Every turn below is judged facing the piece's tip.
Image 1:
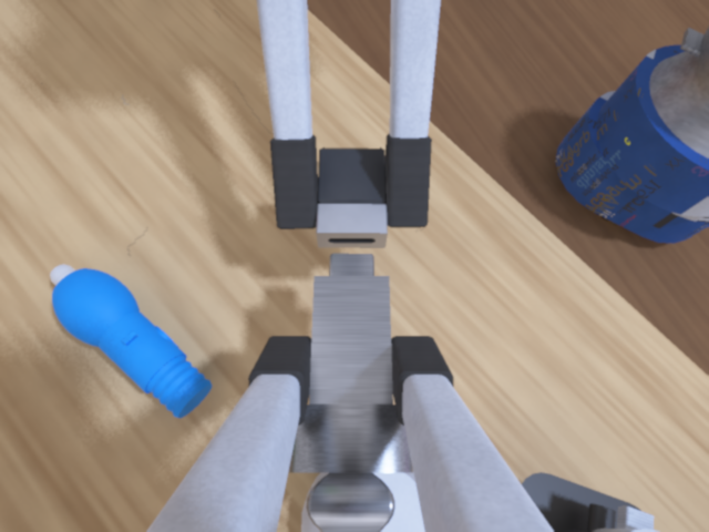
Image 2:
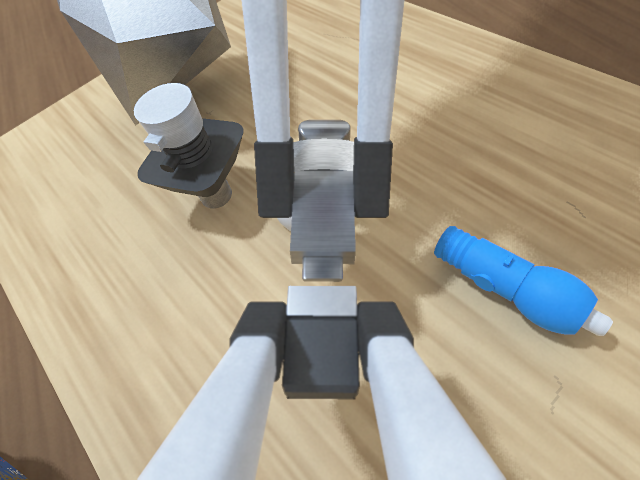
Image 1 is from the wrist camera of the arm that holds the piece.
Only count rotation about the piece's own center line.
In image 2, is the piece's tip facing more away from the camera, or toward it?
Toward
